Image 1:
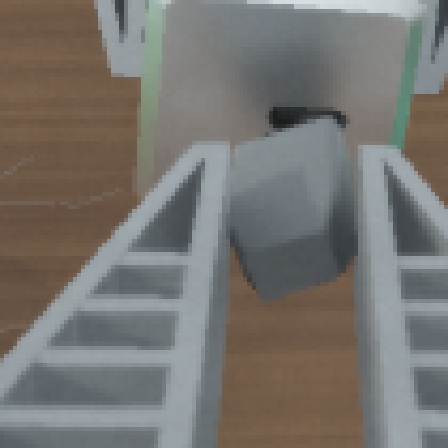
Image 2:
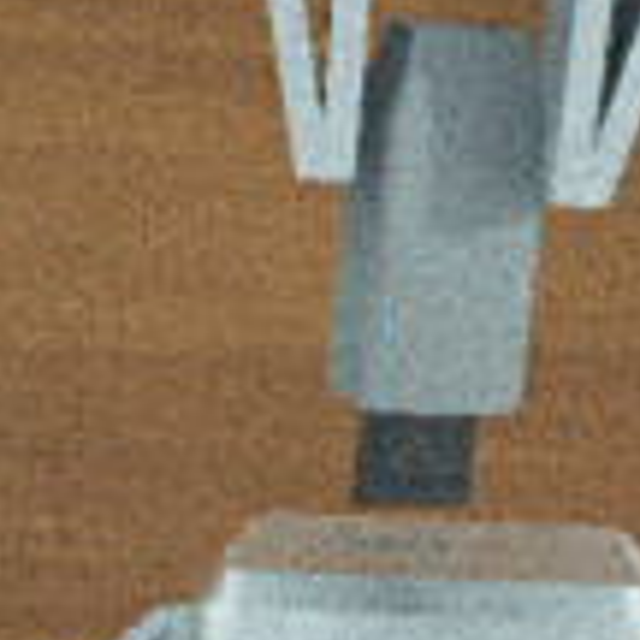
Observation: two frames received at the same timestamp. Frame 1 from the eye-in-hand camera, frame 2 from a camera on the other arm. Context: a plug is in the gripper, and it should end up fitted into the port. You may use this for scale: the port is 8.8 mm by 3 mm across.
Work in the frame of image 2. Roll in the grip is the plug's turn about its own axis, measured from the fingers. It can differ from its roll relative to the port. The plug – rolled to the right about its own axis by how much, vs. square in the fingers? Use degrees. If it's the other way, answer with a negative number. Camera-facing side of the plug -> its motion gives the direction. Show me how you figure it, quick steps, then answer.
Across its tip, its midline runs from (354, 503) to (467, 502)
Square in the fingers, that would run from (350, 497) to (472, 508)
So it's rolled about 20° to the right
Answer: 20
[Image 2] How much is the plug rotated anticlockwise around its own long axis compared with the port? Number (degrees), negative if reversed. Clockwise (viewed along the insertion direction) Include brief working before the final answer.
Across its tip, its midline runs from (354, 503) to (467, 502)
Matched to the port, that would run from (350, 496) to (472, 509)
So it's rolled about 26° anticlockwise
Answer: 26
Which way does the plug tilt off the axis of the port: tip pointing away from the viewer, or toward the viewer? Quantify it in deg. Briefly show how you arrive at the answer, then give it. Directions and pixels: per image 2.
If it were straight, the plug would be seen about 83° from end-on
It's seen about 75° from end-on
Its rear end leans 83 - 75 = 8° toward the viewer, so its tip points away from the viewer
Answer: Away, 8°
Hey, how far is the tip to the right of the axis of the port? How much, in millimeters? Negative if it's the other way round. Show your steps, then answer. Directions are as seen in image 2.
Tip at (411, 502), port at (387, 543)
Gap along the axis ≈ 2.8 mm
Pushed straight in, it lands at (410, 543)
Its miss has a component of 23.1 px to the right
Scale that way ≈ 14.95 px/mm
Offset = 23.1 / 14.95 = 1.5 mm
Answer: 1.5
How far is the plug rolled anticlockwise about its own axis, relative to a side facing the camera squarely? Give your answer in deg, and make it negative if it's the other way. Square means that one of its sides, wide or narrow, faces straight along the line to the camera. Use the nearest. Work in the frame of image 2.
25
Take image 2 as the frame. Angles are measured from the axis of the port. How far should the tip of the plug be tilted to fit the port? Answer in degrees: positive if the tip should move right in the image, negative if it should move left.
+4°
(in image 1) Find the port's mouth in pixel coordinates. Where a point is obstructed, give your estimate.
(307, 119)
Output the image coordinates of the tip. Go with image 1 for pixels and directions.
(294, 134)
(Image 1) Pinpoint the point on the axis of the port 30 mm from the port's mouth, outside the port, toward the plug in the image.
(325, 284)
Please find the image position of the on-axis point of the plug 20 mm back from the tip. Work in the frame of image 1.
(293, 215)
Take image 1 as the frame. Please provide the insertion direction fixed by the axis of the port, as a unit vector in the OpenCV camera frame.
[-0.08, -0.55, 0.83]
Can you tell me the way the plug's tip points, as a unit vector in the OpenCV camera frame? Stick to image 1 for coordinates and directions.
[-0.03, -0.42, 0.91]
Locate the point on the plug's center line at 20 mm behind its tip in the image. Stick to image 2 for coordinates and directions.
(442, 199)
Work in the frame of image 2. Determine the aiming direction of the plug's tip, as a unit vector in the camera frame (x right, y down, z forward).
[-0.11, 0.93, 0.34]
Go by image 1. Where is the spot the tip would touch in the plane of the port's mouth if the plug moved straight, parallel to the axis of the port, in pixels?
(293, 121)
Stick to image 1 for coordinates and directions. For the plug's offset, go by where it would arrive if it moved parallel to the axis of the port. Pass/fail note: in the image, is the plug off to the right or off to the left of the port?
Off to the left
